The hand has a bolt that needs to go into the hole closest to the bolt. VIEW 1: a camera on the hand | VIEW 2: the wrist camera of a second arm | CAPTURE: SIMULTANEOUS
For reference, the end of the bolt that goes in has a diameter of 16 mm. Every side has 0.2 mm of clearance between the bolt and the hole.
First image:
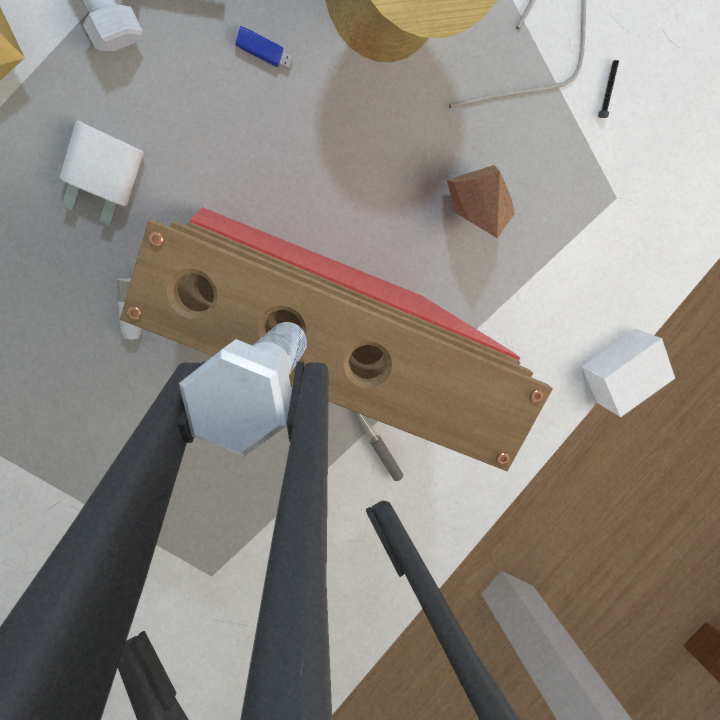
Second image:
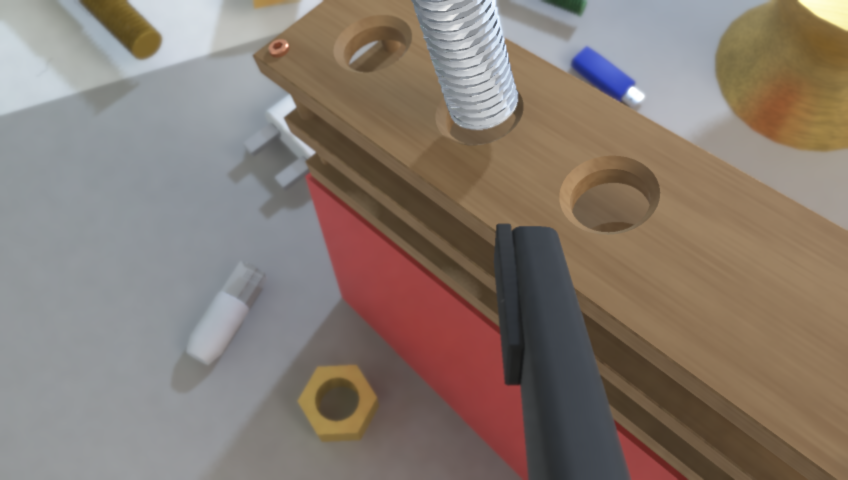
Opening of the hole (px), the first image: (281, 330)
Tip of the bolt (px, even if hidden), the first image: (288, 340)
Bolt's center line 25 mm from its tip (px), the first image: (275, 355)
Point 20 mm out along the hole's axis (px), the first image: (272, 340)
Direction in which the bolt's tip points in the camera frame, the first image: [0.03, -0.27, 0.96]
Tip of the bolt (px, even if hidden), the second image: (483, 104)
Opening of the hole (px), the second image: (479, 111)
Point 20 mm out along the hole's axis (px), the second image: (463, 47)
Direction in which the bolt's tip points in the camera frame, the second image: [0.25, 0.58, 0.78]
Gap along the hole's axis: 6.3 mm
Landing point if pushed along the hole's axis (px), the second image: (487, 123)
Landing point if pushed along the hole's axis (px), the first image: (290, 337)
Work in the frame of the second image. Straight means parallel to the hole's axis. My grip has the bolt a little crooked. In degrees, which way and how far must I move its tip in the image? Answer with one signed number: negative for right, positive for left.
2°
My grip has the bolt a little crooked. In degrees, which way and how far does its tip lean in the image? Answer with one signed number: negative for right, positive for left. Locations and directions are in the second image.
-2°
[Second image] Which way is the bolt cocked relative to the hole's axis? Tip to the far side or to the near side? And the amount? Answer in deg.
1° to the near side
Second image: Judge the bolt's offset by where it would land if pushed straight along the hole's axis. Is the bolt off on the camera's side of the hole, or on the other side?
the camera's side
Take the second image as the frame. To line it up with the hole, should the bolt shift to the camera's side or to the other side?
the other side
